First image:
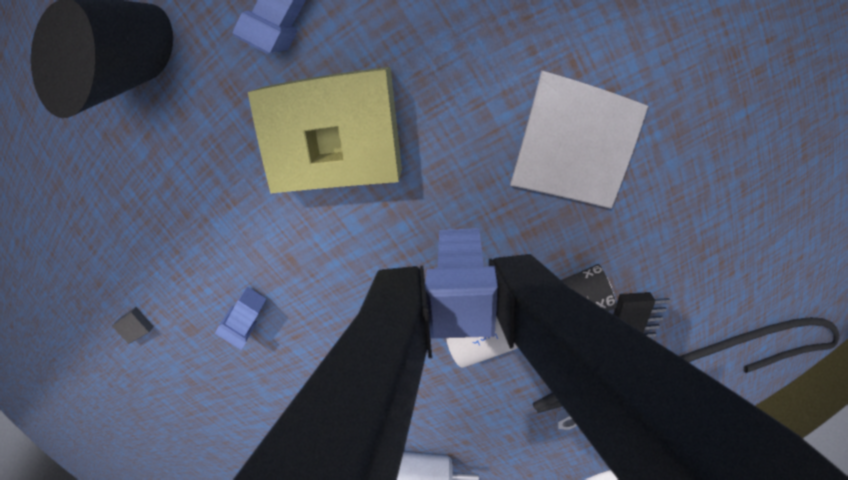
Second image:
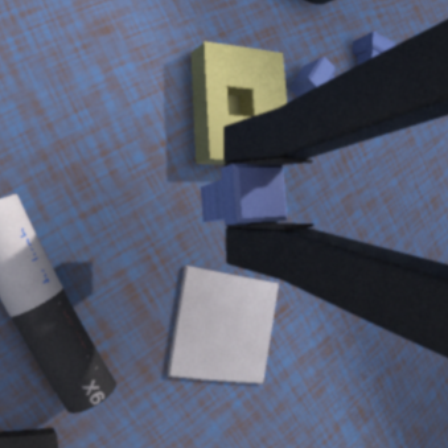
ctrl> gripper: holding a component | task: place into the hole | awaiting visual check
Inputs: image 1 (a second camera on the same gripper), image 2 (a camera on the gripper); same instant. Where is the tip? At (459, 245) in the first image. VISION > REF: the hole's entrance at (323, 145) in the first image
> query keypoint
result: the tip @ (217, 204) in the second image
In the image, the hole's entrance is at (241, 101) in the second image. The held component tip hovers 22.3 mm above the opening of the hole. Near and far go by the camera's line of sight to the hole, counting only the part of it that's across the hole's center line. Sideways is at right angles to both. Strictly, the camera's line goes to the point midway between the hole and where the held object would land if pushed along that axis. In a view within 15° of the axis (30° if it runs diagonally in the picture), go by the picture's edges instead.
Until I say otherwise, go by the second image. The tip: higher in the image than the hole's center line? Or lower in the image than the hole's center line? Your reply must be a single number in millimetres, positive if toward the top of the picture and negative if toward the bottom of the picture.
-27.7

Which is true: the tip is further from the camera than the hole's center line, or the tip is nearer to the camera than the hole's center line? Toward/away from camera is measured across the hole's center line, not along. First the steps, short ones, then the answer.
The second image: tip at (217, 204), hole at (241, 101)
The first image: tip at (459, 245), hole at (323, 145)
Let g be the gap along the axis, d the offset away from the second image's camera, and s the offset downward in the second image
s ≈ 27.7 mm
In the second image it looks -19.5 mm out along the axis: 0.56 g + 0.82 d - 0.11 s = -19.5
In the first image it looks 41.5 mm across the axis (right is positive): -0.96 d + 0.29 s = 41.5
Solving: g = 21.7 mm, d = -34.9 mm
Final answer: nearer

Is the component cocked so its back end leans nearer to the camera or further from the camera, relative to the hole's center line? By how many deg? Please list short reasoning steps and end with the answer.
If it were straight, the component would be seen about 27° from end-on
It's seen about 25° from end-on
Its back end leans 27 - 25 = 2° nearer to the camera, so its tip points further from the camera
Final answer: nearer, 2 deg

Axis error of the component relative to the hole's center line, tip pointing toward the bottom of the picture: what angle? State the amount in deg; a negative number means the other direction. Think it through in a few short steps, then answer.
Tip at (217, 204)
20 mm back along its center line: (250, 195)
If it were straight, that would be at (253, 197)
The difference has a component of 3.0 px toward the top of the picture
At about 3.96 px/mm, that's 3.0 / 3.96 = 0.8 mm
Its back end leans asin(0.8 / 20) = 2° that way, so its tip points toward the bottom of the picture
Final answer: 2
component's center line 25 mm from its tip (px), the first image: (462, 312)
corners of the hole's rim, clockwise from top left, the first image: (304, 131), (337, 127), (343, 160), (310, 164)
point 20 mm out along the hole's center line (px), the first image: (302, 168)
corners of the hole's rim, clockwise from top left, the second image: (227, 86), (252, 88), (254, 116), (229, 114)
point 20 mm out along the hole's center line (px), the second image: (271, 85)
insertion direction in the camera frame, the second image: [-0.53, 0.11, 0.84]
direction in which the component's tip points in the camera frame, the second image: [-0.49, 0.13, 0.86]
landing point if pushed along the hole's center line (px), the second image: (186, 210)
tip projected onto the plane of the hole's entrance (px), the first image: (456, 208)

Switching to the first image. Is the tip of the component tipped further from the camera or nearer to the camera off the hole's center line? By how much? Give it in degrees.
nearer, 3 deg

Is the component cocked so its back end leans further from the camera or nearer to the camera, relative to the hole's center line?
further
